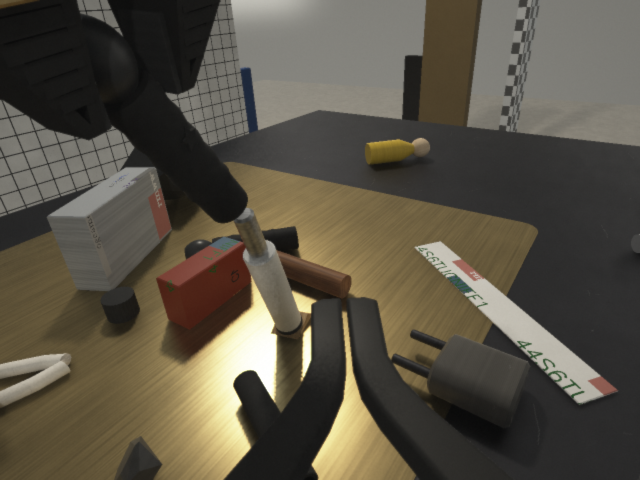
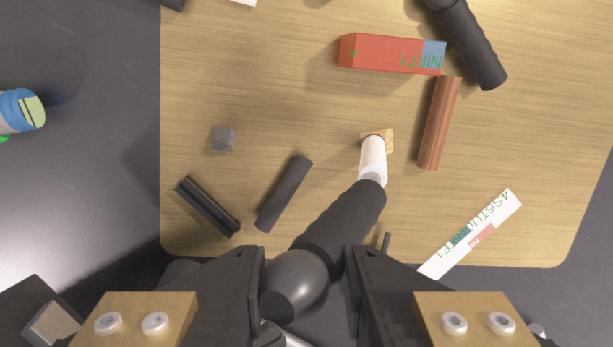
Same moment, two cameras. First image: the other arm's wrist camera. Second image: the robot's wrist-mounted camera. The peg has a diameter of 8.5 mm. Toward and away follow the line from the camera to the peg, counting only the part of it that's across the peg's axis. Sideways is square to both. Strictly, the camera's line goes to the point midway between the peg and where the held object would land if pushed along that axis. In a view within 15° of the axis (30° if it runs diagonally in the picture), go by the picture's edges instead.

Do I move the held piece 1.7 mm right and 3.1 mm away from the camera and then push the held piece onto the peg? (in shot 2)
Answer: Not yet. Tilt the held piece's tail end 15° right and 3° away from the camera, pivoting on its leading end. Then make that move, and guide it straight on.
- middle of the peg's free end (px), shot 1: [242, 213]
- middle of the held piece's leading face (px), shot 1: [228, 205]
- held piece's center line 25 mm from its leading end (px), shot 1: [190, 164]
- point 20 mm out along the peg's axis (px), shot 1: [225, 172]
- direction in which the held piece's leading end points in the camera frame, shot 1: [0.30, 0.46, 0.84]
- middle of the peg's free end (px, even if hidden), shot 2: [371, 198]
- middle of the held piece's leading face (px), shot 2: [367, 197]
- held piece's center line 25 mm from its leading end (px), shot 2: [347, 221]
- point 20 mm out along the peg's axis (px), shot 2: [370, 221]
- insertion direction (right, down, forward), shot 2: [0.19, -0.37, 0.91]
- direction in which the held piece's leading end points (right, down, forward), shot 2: [0.44, -0.30, 0.85]
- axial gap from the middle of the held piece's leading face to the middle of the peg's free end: 5.3 mm
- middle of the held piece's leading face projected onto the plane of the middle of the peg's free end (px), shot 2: [367, 191]
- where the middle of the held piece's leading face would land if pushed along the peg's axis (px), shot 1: [233, 215]
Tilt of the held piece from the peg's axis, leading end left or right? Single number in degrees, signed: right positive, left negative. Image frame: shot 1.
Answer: 13
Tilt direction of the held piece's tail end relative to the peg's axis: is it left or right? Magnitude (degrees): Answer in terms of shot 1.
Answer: 13° left
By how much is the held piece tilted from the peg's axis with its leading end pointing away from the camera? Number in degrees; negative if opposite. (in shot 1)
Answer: 8
